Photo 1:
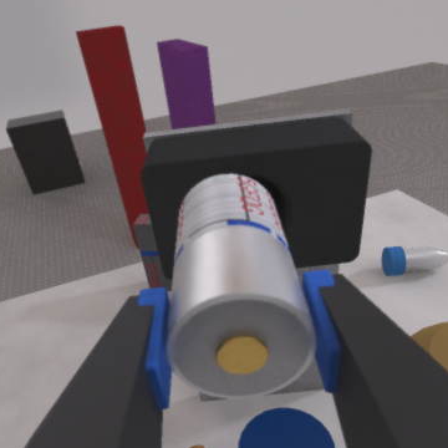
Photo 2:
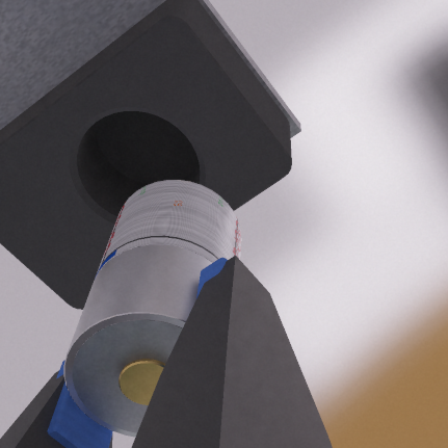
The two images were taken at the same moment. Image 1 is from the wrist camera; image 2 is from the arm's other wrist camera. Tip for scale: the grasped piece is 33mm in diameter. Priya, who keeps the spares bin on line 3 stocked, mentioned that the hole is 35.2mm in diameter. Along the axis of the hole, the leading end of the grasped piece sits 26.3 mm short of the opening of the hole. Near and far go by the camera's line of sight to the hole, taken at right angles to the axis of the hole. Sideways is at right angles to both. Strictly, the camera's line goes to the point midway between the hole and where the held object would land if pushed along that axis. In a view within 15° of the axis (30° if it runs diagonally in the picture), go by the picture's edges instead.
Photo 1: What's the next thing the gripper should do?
Move the grasped piece 6.5 mm to the right and 14.1 mm away from the viewer. Then push it straight in.
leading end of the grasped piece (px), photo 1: (227, 220)
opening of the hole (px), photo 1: (245, 218)
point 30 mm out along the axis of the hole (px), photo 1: (252, 257)
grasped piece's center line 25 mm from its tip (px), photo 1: (232, 261)
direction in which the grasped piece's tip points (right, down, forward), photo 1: [-0.04, -0.60, 0.80]
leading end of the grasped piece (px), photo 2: (179, 235)
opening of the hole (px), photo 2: (138, 171)
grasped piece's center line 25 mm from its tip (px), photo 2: (169, 285)
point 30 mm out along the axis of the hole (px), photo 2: (121, 219)
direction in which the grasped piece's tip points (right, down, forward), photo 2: [-0.09, -0.55, 0.83]
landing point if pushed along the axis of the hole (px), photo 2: (188, 193)
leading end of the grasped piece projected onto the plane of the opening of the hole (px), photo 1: (224, 188)
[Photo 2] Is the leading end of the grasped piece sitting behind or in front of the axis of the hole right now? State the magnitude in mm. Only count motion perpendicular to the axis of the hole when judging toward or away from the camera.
1.9 mm behind
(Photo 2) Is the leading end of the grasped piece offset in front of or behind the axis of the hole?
behind
